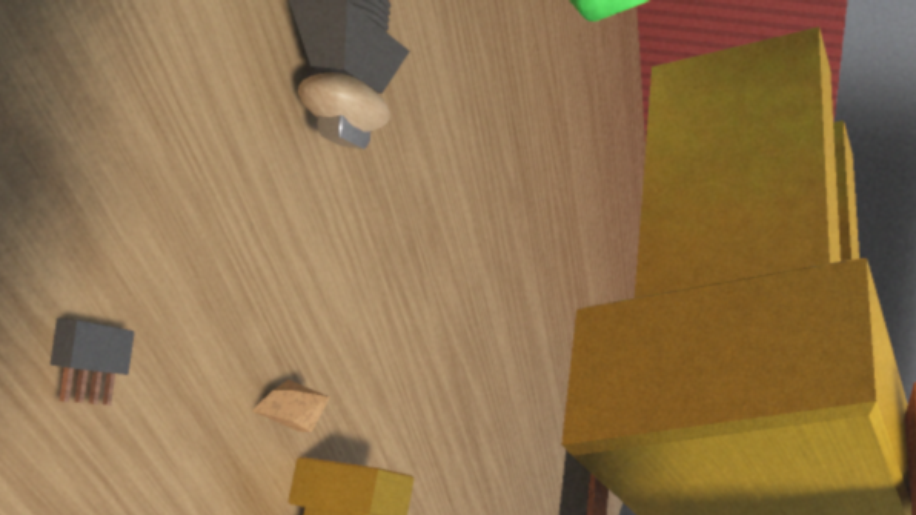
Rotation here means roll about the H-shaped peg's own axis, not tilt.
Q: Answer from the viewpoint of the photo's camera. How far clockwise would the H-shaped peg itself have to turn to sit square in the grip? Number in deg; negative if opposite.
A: 16
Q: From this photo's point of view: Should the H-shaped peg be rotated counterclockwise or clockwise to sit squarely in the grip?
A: Clockwise
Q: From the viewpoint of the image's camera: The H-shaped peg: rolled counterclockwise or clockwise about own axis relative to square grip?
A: Counterclockwise
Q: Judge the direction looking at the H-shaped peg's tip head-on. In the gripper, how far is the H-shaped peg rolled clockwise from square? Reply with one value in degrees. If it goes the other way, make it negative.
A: 16
